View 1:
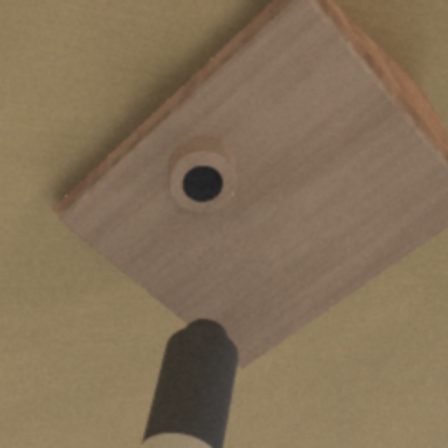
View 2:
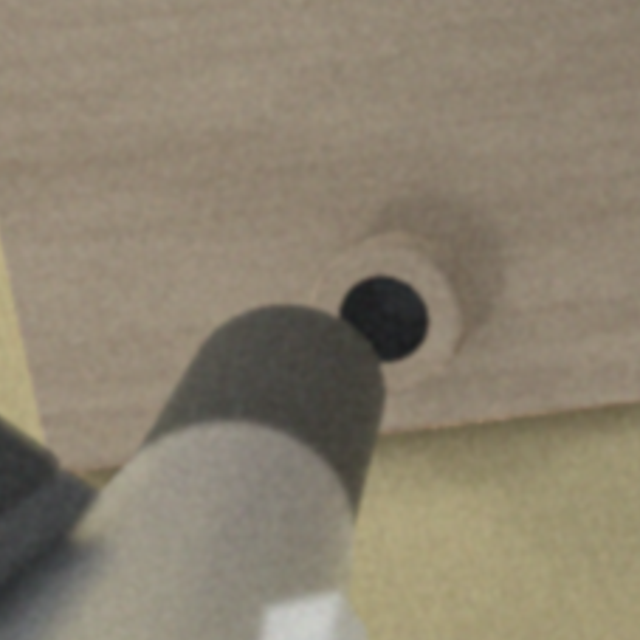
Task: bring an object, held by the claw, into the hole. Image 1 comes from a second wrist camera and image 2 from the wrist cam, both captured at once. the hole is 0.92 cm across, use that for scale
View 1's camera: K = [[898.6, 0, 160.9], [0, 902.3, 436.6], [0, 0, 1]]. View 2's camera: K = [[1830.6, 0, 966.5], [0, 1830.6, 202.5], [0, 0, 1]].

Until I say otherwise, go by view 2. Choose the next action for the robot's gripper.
Swing the object's rear end 11° left and 3° up in the image, pivoting on its leading end. Shift the object 5.3 mm left and 6.0 mm down in the image. Then guide it straight in.
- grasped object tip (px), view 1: (206, 334)
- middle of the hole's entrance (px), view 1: (202, 184)
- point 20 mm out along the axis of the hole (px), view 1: (206, 235)
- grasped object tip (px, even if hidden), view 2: (296, 373)
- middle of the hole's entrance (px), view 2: (383, 319)
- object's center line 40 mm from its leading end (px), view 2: (204, 592)
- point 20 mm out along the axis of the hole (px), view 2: (322, 371)
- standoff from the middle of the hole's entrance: 42.3 mm
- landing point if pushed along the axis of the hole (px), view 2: (433, 261)
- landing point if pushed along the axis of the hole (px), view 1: (199, 215)
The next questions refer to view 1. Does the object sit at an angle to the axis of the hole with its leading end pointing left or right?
right
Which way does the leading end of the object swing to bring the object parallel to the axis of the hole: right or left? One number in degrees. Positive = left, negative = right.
11
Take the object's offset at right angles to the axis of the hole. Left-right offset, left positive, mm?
1.2 mm
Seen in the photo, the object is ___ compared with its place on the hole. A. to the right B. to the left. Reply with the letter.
B
